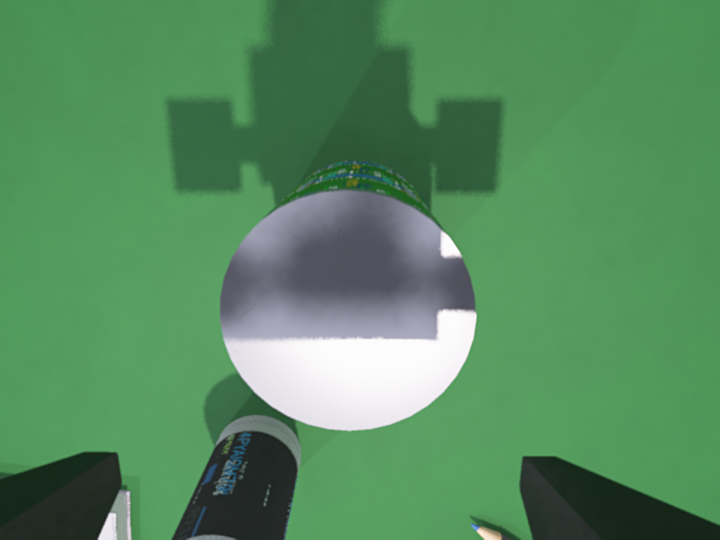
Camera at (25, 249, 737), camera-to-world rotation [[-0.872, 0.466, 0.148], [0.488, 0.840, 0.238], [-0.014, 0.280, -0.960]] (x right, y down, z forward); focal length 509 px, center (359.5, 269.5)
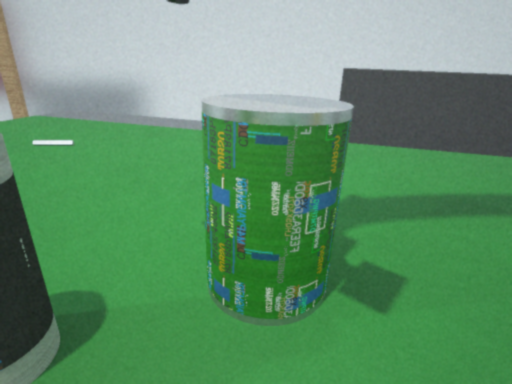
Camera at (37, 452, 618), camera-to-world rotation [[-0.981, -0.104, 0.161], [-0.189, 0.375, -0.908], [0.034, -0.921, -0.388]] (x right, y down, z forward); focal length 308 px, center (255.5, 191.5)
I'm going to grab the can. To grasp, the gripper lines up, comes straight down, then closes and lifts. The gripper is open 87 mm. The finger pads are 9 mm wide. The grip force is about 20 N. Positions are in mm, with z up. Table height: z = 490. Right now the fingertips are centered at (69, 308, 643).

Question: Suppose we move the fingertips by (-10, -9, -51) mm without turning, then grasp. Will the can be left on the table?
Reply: No
